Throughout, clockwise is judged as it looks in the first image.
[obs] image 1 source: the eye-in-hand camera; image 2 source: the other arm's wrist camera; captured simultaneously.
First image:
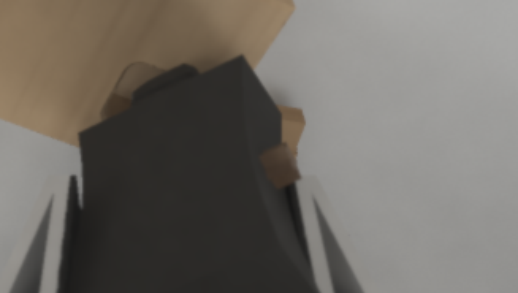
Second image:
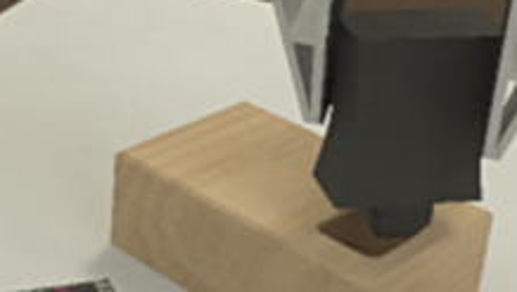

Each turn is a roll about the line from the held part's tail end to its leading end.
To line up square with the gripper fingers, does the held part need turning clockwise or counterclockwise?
clockwise
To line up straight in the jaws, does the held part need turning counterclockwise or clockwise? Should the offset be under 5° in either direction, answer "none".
clockwise
